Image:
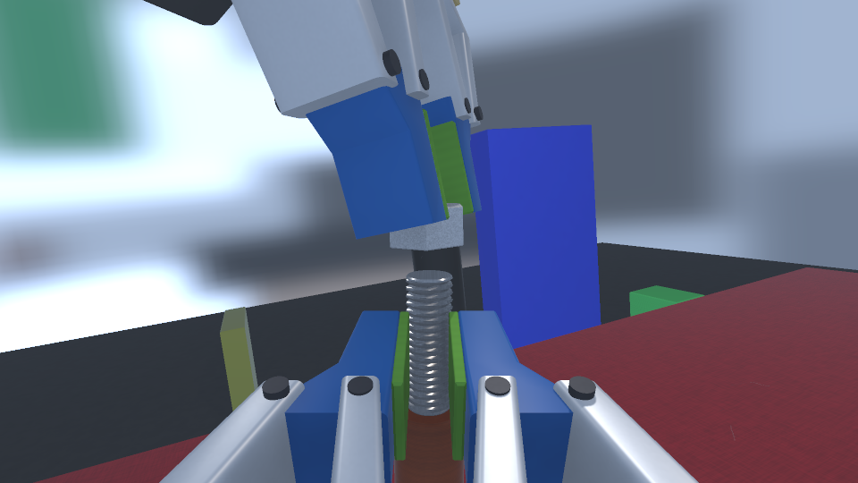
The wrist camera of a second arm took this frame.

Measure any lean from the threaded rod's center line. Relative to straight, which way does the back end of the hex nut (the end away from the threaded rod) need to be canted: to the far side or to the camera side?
Far side

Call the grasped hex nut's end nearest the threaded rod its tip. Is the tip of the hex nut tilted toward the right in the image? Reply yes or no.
yes

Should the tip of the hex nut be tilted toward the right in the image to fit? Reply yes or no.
no

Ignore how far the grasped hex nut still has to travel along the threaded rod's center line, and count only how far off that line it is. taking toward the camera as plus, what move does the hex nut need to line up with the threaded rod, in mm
+12.0 mm
